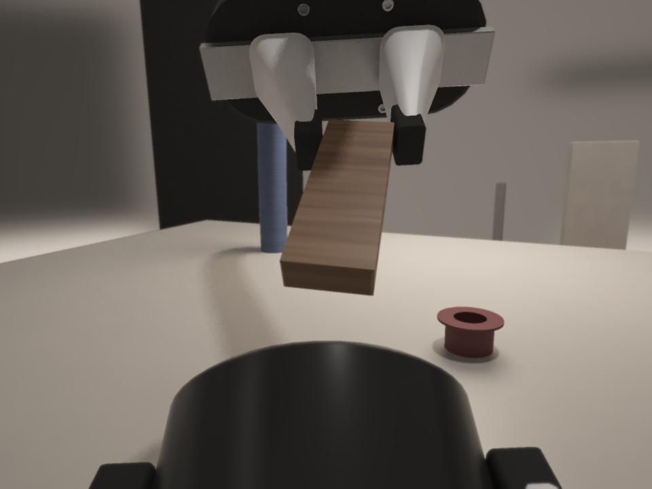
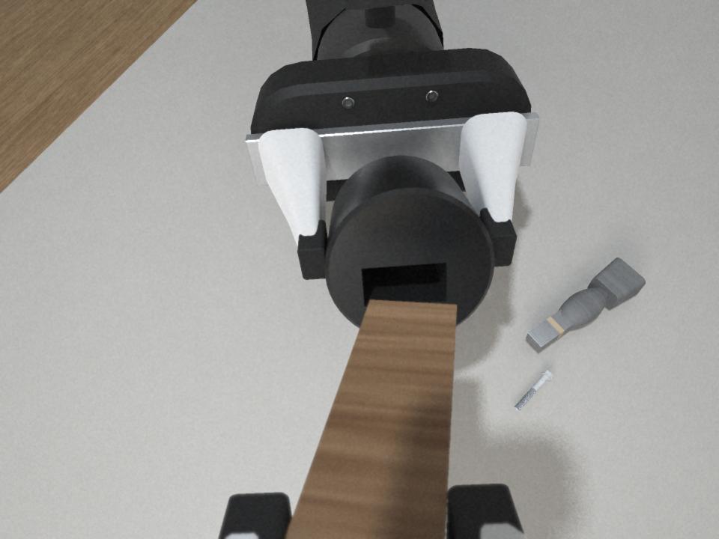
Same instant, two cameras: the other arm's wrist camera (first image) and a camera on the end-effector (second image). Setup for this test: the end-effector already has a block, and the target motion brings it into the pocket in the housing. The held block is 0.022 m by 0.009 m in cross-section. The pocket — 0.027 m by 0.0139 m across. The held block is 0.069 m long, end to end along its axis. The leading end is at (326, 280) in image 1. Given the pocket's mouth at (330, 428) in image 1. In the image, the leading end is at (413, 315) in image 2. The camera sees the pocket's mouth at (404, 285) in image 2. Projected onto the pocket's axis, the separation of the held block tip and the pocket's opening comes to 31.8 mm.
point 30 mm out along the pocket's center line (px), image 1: (326, 306)
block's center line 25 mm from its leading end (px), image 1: (342, 213)
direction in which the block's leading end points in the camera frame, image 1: [-0.17, 0.68, -0.71]
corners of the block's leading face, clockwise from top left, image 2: (373, 300), (454, 305), (453, 330), (374, 325)
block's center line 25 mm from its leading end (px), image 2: (401, 376)
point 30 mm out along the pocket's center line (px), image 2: (414, 336)
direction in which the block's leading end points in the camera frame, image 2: [0.20, -0.45, 0.87]
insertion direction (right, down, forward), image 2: [-0.01, -0.43, 0.90]
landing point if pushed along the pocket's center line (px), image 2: (402, 264)
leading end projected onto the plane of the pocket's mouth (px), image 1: (332, 411)
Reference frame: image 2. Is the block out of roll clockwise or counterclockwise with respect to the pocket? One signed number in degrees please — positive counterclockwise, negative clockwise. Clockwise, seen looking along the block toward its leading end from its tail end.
-1
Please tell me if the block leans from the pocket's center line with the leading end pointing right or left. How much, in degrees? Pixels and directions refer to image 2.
12 degrees right
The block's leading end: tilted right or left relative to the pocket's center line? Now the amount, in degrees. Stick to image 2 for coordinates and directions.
12 degrees right
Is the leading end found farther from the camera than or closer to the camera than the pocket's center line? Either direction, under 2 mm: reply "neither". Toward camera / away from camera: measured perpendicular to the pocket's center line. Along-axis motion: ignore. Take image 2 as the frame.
closer
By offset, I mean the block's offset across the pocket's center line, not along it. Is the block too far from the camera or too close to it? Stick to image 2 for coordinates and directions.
Too close to the camera, by 7.5 mm.
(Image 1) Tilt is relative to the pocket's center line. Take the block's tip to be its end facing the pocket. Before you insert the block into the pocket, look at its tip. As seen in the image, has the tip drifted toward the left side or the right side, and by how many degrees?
The left side, 12 degrees
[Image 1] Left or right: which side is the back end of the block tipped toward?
Right
